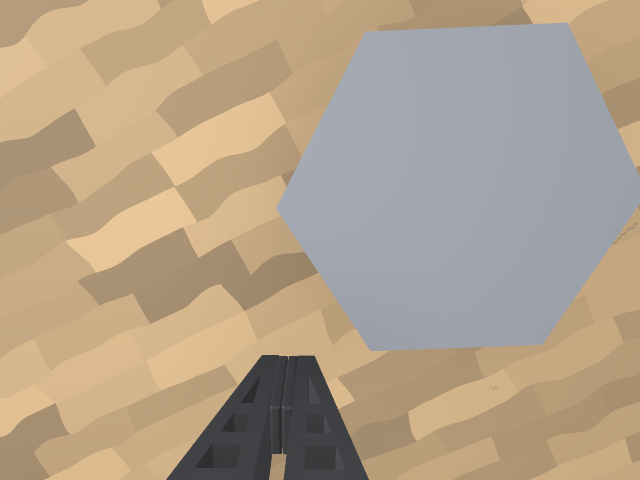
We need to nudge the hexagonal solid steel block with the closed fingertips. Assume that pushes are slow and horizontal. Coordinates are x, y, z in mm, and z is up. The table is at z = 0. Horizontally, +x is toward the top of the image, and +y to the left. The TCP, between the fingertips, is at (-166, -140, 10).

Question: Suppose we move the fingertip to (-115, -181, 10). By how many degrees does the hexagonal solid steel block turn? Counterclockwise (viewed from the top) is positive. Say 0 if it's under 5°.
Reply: 0
